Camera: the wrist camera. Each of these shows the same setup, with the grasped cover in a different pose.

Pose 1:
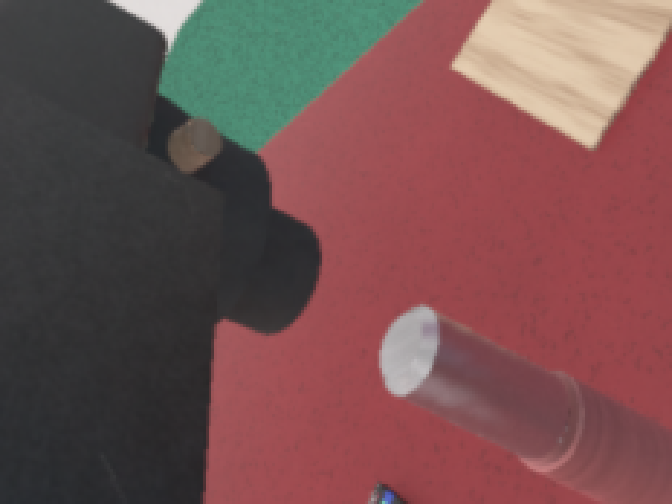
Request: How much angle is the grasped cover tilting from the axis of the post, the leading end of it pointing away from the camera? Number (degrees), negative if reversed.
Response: 13

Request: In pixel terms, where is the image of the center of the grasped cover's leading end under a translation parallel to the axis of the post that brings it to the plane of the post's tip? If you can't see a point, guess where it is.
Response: (392,333)

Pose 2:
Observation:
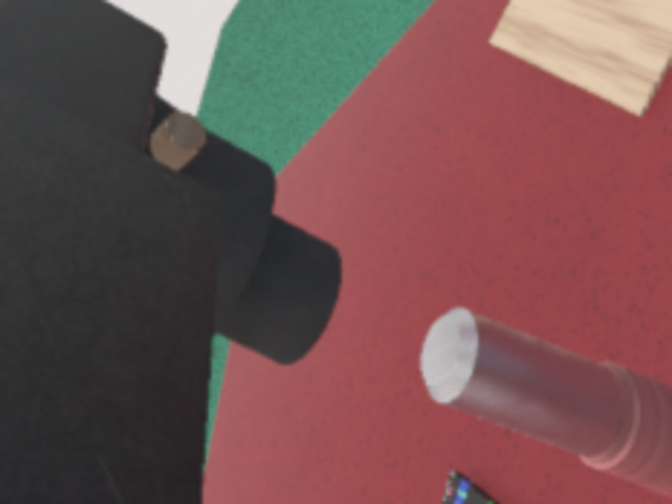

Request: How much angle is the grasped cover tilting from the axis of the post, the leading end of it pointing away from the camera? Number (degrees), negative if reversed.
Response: 4

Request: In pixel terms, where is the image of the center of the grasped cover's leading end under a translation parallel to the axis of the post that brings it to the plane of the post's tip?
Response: (448,358)

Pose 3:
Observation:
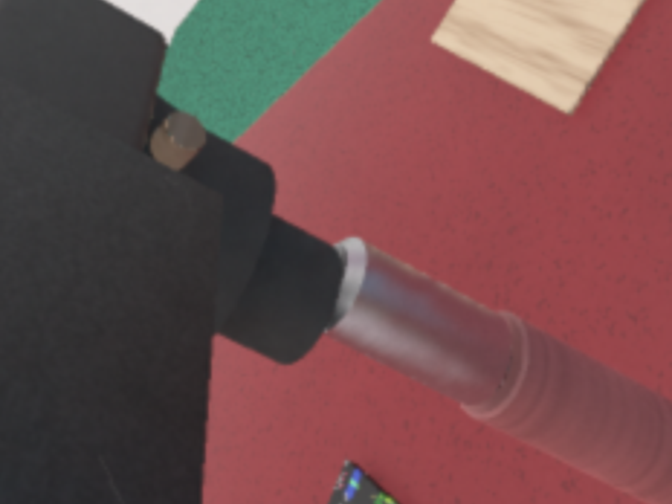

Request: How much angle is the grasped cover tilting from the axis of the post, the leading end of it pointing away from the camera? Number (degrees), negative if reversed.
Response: 0

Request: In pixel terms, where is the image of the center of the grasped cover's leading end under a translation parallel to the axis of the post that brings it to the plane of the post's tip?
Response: (307,303)

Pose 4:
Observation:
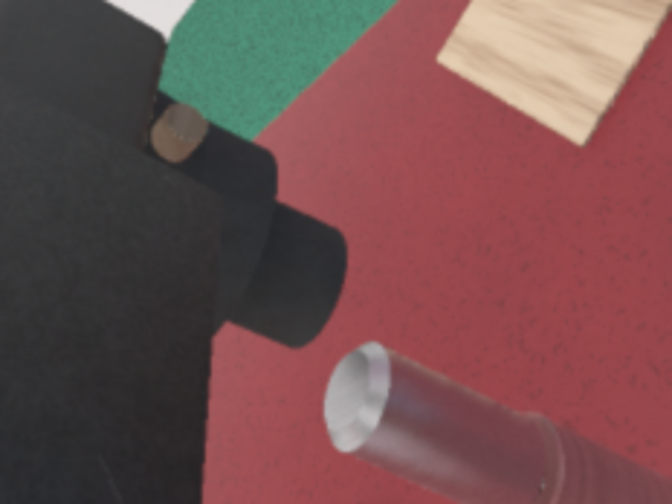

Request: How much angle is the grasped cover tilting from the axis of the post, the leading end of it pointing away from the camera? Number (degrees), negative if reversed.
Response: 0

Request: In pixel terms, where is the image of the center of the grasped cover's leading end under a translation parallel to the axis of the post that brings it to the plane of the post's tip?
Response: (348,303)

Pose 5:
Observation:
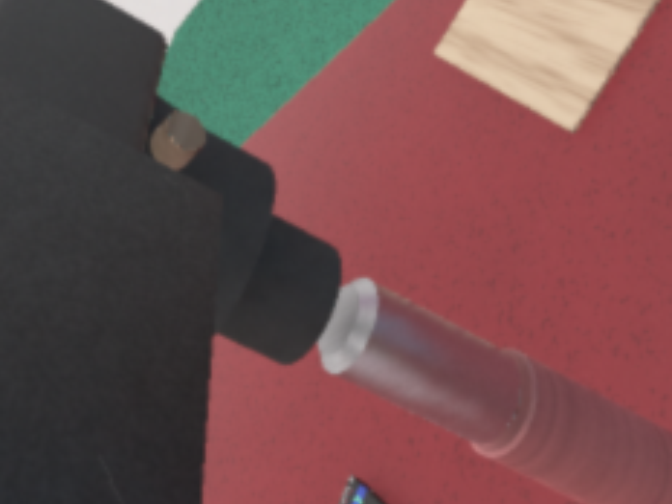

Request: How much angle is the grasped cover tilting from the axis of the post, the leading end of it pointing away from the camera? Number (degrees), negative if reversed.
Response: 0

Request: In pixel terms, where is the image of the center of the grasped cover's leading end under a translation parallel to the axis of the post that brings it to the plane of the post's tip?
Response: (338,319)

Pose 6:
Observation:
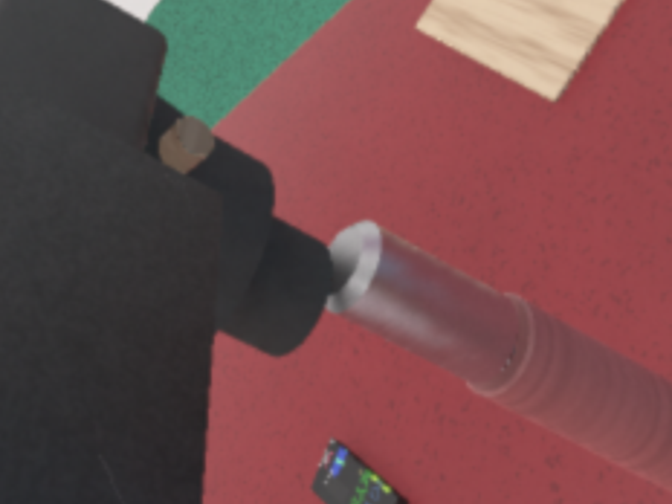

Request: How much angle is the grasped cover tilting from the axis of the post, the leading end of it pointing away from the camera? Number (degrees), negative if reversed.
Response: 3

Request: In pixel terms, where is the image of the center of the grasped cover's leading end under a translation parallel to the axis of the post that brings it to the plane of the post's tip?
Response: (304,301)

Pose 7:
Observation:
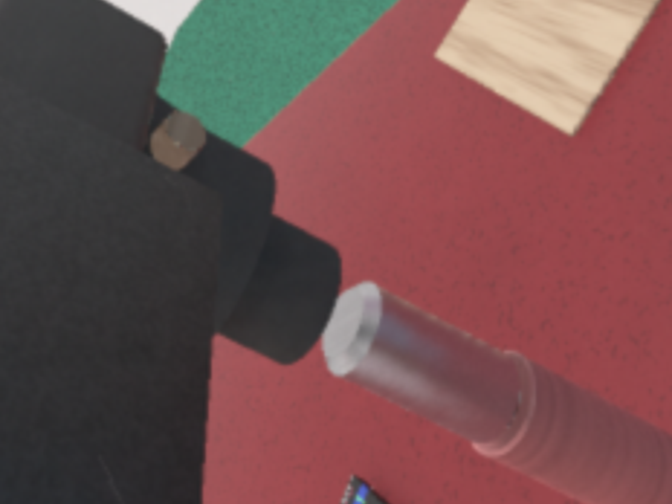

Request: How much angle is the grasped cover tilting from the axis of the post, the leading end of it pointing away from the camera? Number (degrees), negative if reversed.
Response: 0

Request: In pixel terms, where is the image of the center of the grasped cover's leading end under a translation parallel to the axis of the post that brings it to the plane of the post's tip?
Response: (351,326)

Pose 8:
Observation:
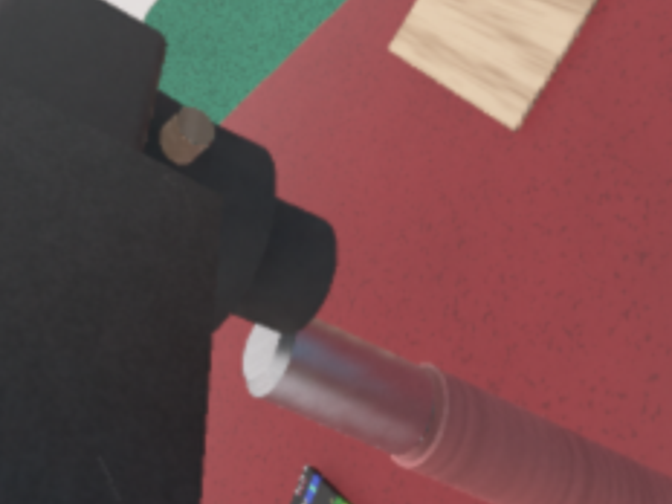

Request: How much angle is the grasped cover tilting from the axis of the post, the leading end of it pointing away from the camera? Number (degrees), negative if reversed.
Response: 4

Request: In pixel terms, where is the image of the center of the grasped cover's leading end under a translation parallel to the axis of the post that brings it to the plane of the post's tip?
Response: (307,277)
